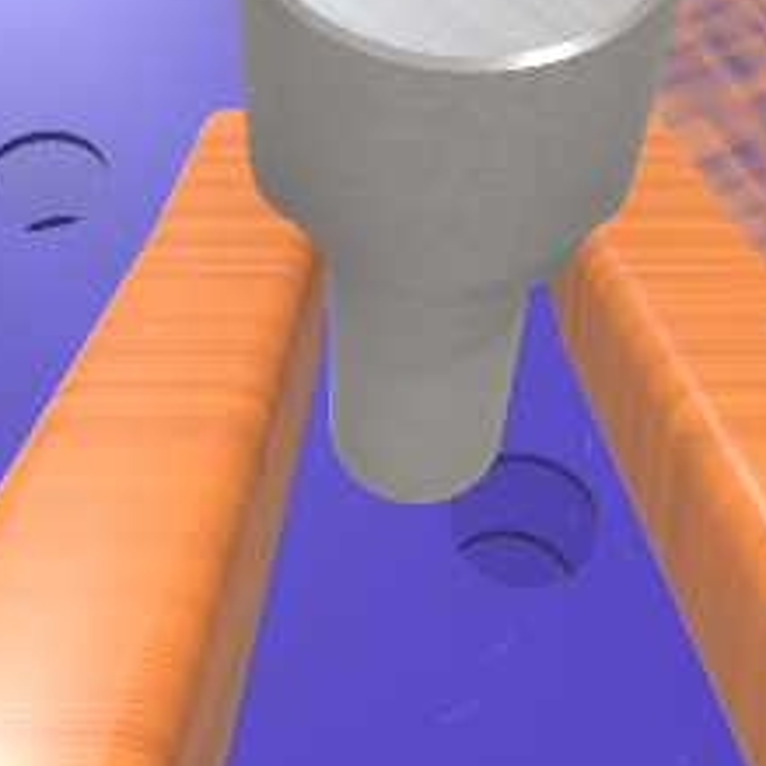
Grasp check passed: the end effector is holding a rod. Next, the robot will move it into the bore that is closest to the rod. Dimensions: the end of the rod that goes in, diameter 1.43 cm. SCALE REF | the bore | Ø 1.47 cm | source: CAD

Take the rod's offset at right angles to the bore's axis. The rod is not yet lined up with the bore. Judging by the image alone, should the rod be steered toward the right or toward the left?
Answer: Toward the right

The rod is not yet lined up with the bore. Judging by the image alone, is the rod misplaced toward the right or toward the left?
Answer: Toward the left

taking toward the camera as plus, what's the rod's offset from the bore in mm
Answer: +8.1 mm

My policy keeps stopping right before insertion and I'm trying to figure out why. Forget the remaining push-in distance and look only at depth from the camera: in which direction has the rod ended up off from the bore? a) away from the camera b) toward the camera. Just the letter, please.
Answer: b

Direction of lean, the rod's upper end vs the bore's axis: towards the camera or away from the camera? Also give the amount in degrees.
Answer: Towards, 6.4 deg
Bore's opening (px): [523, 518]
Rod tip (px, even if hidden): [415, 428]
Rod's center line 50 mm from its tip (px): [447, 68]
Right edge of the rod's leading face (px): [486, 440]
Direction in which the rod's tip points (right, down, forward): [0.00, 0.54, 0.84]
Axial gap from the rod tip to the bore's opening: 26.8 mm
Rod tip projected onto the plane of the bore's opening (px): [402, 574]
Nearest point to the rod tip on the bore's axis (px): [552, 368]
